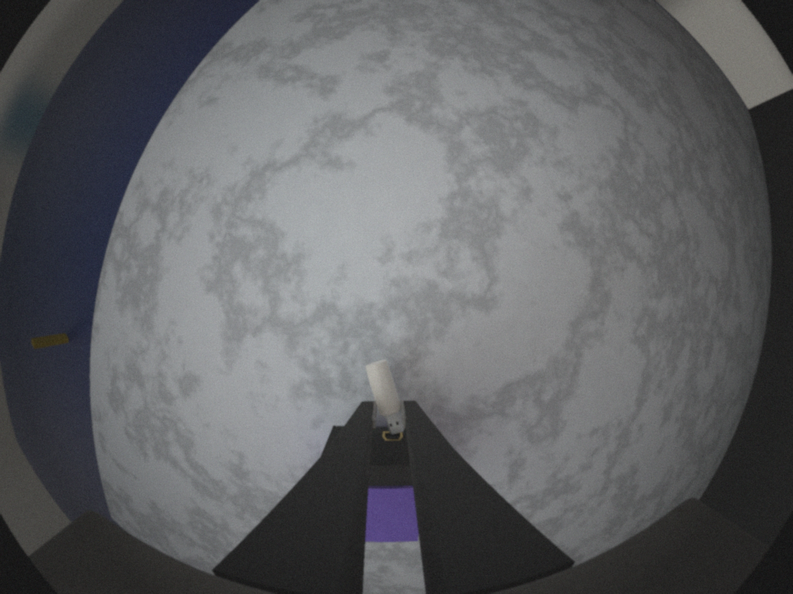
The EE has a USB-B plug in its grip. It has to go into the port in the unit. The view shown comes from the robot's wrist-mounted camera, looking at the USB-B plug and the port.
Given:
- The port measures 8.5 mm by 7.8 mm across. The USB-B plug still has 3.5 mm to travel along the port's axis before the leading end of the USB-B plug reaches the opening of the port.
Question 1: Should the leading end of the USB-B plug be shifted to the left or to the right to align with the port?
Left
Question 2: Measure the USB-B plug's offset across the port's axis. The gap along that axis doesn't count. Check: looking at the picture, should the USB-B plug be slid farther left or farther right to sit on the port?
Farther left
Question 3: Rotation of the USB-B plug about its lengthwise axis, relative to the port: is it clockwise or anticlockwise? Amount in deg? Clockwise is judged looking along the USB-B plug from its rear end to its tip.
Hard to tell from this view: somewhere between 15° clockwise and 17° anticlockwise. A closer look or another angle would help.
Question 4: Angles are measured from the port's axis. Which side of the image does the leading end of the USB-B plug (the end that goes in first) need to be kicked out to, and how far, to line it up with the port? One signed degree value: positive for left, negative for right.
16°
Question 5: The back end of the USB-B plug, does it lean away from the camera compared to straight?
Yes
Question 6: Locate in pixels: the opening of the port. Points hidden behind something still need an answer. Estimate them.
(392, 435)
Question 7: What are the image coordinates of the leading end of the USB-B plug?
(397, 431)
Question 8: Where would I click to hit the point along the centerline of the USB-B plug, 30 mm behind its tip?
(381, 380)
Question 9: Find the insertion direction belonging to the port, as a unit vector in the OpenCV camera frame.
[0.01, 1.00, 0.02]
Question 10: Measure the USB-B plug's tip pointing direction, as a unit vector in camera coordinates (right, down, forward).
[0.28, 0.95, -0.11]
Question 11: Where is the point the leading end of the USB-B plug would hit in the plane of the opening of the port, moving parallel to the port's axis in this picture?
(397, 436)
